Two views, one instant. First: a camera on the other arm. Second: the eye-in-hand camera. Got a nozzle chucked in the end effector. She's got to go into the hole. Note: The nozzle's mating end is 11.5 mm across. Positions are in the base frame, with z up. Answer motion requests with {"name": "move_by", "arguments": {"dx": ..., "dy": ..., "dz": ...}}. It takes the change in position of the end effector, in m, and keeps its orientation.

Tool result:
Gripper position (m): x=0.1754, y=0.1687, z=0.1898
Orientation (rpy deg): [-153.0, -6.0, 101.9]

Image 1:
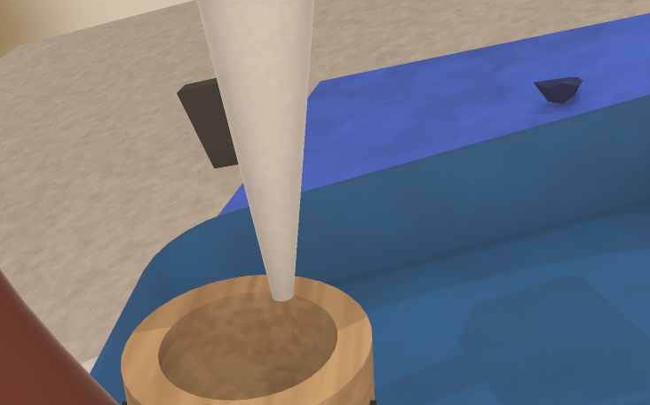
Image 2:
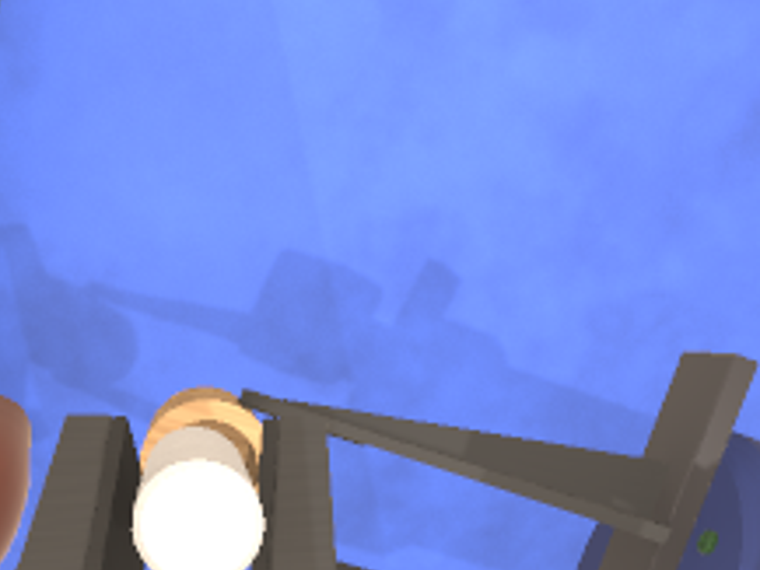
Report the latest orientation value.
[-153.0, -6.0, 101.9]
